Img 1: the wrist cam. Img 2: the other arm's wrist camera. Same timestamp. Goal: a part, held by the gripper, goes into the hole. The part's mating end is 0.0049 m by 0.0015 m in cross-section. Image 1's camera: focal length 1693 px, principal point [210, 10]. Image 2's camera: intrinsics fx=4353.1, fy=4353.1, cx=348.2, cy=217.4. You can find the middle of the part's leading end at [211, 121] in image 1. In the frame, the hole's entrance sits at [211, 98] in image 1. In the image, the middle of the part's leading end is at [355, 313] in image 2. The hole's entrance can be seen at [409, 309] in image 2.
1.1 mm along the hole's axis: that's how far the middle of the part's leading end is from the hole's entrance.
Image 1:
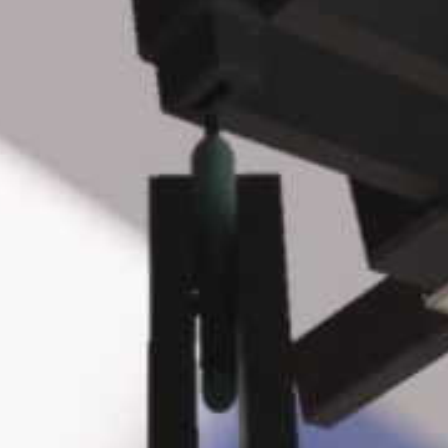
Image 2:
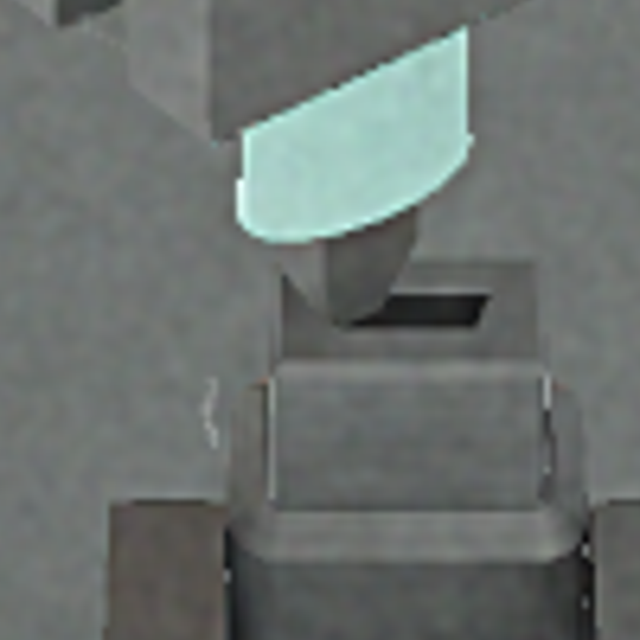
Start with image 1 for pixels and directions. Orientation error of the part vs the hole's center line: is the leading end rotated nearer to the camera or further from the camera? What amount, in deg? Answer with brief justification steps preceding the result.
Leading end at [211, 121]
20 mm back along its center line: [216, 295]
If it were straight, that would be at [239, 304]
The difference has a component of 11.0 px nearer to the camera
At about 5.89 px/mm, that's 11.0 / 5.89 = 1.9 mm
Its tail end leans asin(1.9 / 20) = 5° that way, so its leading end points further from the camera
=> further, 5°
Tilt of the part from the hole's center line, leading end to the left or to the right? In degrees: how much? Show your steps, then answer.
Leading end at [211, 121]
20 mm back along its center line: [216, 295]
If it were straight, that would be at [239, 304]
The difference has a component of 21.0 px to the left
At about 11.52 px/mm, that's 21.0 / 11.52 = 1.8 mm
Its tail end leans asin(1.8 / 20) = 5° that way, so its leading end points to the right
=> right, 5°
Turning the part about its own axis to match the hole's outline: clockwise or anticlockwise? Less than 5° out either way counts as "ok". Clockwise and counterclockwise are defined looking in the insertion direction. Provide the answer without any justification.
clockwise
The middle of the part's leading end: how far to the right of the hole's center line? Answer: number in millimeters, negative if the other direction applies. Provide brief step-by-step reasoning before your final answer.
Leading end at [211, 121], hole at [211, 98]
Gap along the axis ≈ 1.1 mm
Pushed straight in, it lands at [209, 112]
Its miss has a component of 3.4 px to the left
Scale that way ≈ 10.55 px/mm
Offset = 3.4 / 10.55 = 0.3 mm
=> -0.3
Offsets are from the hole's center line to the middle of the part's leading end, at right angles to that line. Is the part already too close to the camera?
No
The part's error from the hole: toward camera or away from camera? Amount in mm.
Away from camera, 2.1 mm.
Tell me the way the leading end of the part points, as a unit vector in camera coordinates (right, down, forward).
[-0.02, -0.70, 0.71]
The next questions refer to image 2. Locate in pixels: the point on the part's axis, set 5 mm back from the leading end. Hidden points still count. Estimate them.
[355, 189]
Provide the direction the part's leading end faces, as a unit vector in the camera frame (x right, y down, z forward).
[0.00, 0.80, 0.61]
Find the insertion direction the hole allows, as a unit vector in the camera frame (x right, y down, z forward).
[0.00, 0.71, 0.70]
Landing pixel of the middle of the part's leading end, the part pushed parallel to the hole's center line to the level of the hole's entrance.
[355, 337]
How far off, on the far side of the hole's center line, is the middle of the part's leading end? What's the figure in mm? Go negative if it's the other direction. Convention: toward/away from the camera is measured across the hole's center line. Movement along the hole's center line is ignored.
-1.3
